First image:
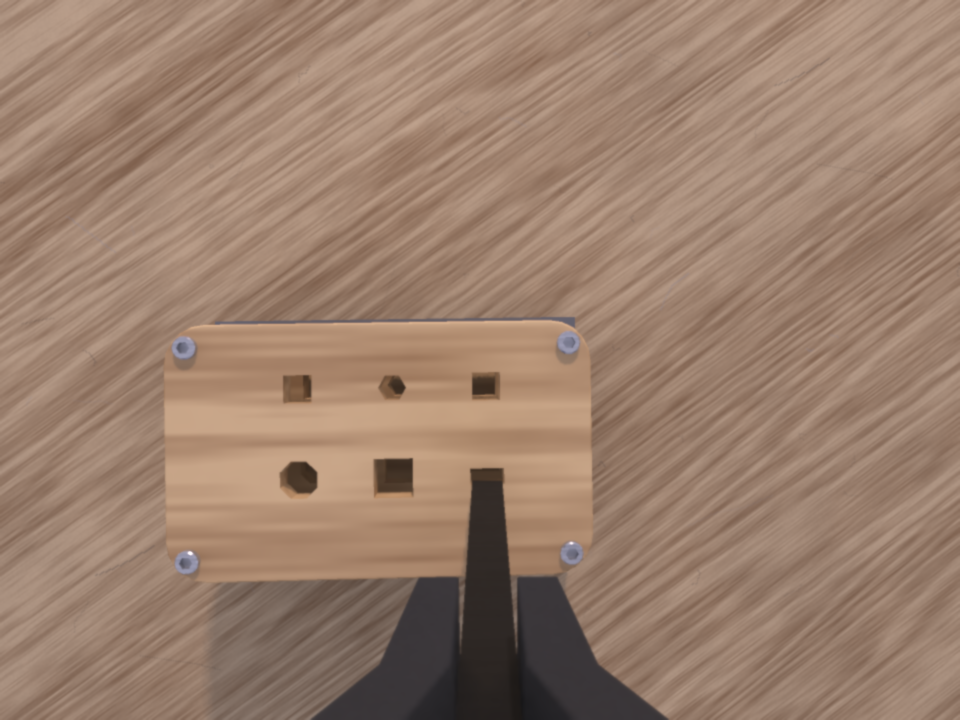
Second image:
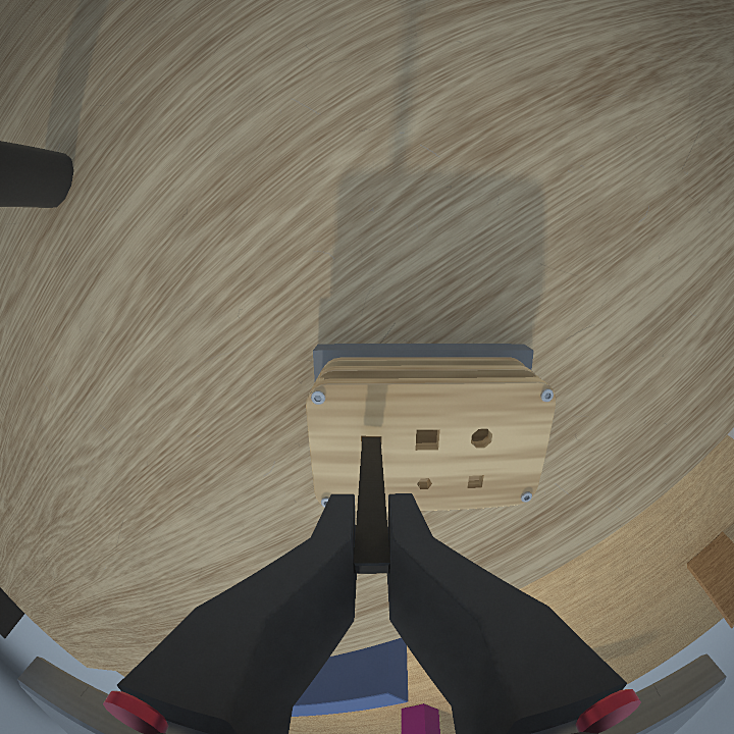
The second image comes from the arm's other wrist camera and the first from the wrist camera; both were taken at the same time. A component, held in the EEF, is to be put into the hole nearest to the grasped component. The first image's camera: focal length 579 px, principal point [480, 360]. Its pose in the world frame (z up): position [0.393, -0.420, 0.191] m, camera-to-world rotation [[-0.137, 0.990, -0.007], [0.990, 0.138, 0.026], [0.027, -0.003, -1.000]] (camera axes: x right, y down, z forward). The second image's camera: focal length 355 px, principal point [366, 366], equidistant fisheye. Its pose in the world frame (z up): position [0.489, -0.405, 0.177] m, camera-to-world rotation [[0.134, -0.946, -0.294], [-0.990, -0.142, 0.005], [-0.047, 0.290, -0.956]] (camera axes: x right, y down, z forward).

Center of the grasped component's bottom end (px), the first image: [487, 485]
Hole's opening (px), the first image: [487, 476]
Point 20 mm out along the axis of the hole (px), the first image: [491, 495]
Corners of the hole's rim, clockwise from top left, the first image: [470, 468], [504, 467], [504, 484], [470, 484]
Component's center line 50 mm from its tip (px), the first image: [488, 604]
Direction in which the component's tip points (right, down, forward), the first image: [0.01, -0.15, 0.99]
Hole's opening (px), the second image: [371, 440]
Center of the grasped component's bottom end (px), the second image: [371, 440]
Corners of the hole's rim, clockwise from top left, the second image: [360, 436], [381, 436], [381, 444], [361, 444]
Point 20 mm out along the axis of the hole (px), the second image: [369, 467]
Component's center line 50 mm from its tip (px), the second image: [371, 505]
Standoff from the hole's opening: 3.1 mm
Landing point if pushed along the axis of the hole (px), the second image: [371, 436]
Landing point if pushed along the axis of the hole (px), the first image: [486, 483]
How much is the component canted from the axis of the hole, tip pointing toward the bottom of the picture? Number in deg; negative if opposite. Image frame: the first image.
-8.5
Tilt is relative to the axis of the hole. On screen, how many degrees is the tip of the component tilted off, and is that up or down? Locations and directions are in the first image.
8.5°, up
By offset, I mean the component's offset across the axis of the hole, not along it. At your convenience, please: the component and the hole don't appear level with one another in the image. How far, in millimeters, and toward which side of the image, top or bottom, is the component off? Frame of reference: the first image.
Toward the bottom, 1.6 mm
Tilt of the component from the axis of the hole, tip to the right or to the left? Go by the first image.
Right
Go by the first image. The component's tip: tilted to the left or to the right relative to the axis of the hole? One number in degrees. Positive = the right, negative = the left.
+2.1
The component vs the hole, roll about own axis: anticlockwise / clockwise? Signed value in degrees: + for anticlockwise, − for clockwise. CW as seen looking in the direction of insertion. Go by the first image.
-0.3
